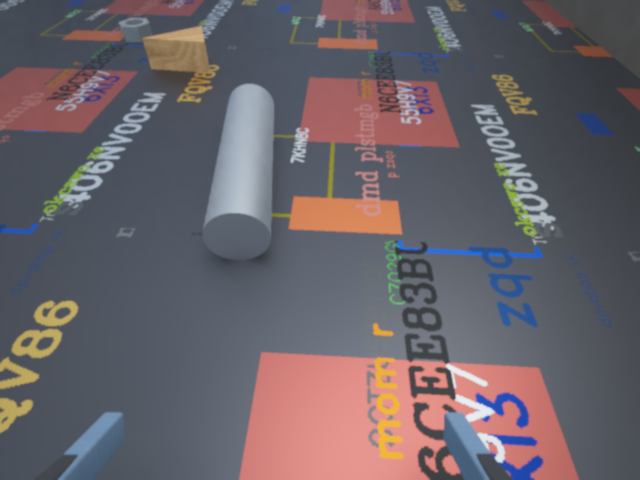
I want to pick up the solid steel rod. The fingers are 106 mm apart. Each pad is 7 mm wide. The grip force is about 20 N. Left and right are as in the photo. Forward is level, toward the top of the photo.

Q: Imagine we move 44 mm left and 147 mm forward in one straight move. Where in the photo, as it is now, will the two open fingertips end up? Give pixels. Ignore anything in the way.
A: [136, 166] and [314, 167]

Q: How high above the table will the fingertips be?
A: 36 mm

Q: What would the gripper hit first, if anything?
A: Nothing

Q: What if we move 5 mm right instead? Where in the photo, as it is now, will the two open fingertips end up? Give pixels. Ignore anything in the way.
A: [138, 427] and [457, 426]

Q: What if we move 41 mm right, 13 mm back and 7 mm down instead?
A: [246, 477] and [574, 476]

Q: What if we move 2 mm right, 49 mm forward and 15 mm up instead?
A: [159, 282] and [429, 282]

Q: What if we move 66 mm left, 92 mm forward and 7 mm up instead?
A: [49, 221] and [268, 222]

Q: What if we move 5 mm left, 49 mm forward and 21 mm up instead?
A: [136, 272] and [414, 273]

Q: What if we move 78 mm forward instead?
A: [182, 252] and [406, 253]
